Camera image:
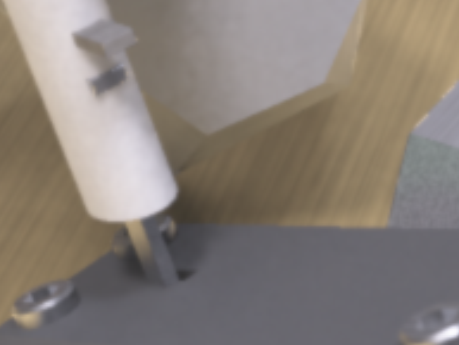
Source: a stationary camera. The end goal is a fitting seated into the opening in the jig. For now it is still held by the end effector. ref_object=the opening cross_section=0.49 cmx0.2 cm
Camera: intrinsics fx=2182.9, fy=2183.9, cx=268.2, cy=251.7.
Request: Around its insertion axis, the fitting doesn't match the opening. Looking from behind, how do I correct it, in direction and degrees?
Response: Counter-clockwise by 17°

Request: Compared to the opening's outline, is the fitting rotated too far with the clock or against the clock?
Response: with

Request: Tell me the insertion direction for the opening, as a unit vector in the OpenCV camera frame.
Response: [0.35, 0.88, 0.33]

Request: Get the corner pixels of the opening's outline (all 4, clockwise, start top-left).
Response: (151, 279), (165, 269), (199, 270), (184, 281)

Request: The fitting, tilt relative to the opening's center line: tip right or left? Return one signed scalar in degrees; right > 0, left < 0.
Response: -1

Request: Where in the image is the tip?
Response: (163, 279)

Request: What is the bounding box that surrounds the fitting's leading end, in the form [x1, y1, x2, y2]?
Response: [147, 270, 179, 288]

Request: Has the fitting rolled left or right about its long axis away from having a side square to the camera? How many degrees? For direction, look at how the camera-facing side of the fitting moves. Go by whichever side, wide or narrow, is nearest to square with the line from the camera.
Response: right, 18°

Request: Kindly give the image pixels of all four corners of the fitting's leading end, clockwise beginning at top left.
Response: (147, 277), (159, 270), (179, 281), (166, 288)

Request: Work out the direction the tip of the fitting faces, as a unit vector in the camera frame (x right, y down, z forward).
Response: [0.32, 0.86, 0.39]

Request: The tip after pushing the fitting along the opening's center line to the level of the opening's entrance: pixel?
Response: (164, 282)

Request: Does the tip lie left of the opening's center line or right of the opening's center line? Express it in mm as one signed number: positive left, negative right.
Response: 1.2

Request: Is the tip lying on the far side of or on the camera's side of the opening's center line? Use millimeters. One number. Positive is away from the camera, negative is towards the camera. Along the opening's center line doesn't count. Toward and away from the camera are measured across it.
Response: -0.8

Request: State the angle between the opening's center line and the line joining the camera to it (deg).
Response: 71°

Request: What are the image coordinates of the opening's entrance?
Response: (174, 275)

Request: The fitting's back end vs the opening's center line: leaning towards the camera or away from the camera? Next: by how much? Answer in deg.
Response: towards, 4°

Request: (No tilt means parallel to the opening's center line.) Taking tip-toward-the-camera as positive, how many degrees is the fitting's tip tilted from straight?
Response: -4 degrees

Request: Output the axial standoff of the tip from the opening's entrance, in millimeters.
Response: 0.3 mm

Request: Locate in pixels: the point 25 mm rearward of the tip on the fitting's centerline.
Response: (68, 36)
